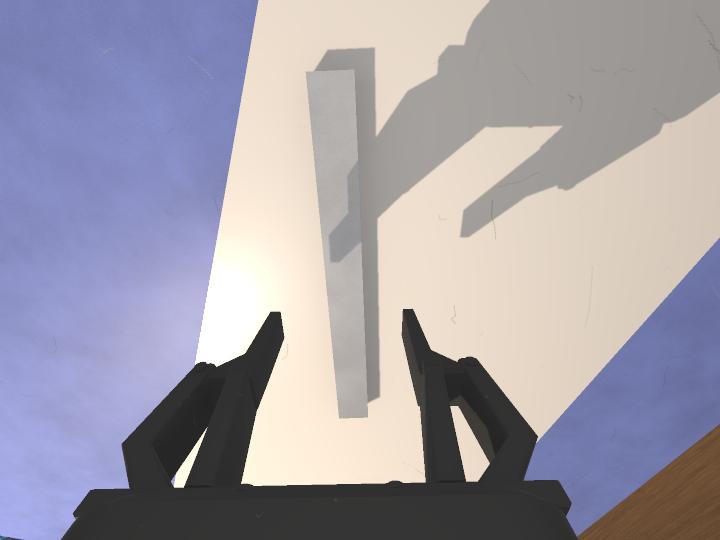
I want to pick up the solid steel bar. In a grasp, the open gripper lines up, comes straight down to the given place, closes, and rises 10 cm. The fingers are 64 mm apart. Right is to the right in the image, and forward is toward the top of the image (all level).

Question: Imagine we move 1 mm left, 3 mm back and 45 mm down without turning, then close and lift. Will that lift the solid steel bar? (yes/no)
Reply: yes
